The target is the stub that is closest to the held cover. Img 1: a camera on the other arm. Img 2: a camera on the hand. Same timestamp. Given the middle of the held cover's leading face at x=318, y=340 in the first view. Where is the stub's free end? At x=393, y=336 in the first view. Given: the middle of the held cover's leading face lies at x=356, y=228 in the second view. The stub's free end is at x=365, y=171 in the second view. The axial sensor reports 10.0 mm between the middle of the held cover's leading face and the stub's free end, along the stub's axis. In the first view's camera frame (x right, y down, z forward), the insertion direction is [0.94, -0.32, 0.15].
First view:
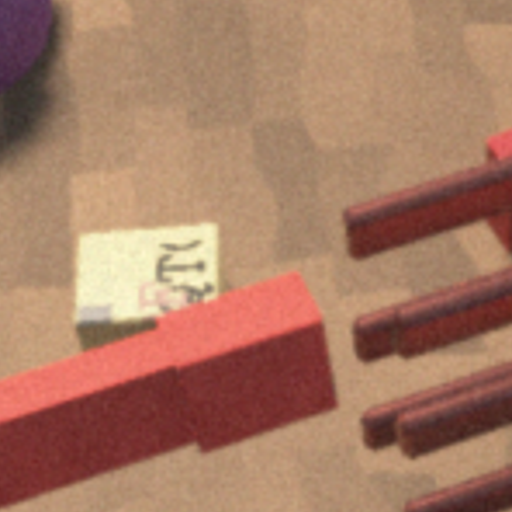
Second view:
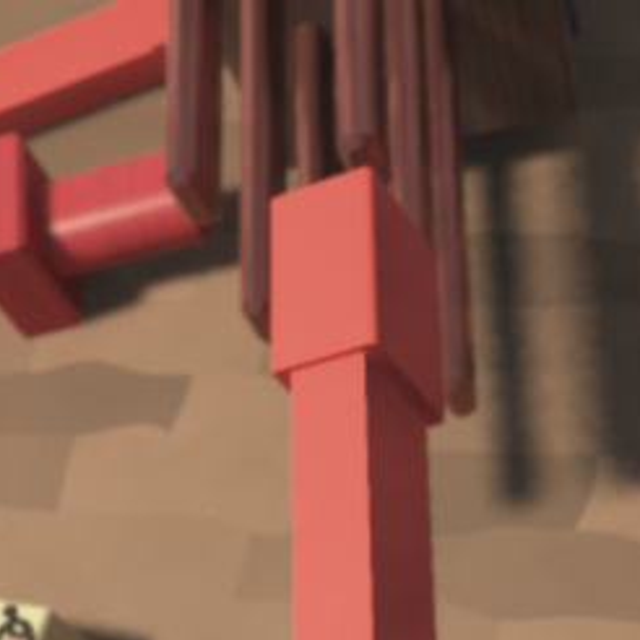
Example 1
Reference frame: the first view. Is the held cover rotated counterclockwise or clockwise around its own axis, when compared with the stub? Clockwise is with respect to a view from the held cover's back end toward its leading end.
Counterclockwise
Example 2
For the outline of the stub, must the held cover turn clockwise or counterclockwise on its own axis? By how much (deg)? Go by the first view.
Clockwise, 11.0°
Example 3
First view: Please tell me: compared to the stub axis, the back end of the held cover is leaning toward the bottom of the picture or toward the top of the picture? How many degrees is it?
0.0°
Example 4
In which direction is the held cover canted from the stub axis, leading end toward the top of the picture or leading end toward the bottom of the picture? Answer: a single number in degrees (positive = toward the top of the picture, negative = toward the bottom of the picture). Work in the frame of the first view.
0.0
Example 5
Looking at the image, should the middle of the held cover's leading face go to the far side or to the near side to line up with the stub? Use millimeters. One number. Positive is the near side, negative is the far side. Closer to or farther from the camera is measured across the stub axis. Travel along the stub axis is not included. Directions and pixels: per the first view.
-3.4
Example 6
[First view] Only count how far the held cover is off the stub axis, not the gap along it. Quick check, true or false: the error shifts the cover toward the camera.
True
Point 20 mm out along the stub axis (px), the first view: x=248, y=384
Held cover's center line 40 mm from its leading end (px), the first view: x=15, y=441
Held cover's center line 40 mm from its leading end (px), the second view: x=367, y=611
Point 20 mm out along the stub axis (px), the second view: x=370, y=341
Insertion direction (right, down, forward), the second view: [-0.03, -0.94, 0.34]
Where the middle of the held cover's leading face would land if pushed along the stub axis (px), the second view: x=353, y=144
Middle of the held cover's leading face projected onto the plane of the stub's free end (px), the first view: x=392, y=316
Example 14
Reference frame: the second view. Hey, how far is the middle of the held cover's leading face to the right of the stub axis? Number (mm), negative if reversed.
-1.0
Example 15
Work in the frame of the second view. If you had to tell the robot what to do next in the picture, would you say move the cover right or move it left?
I'd say move it right.
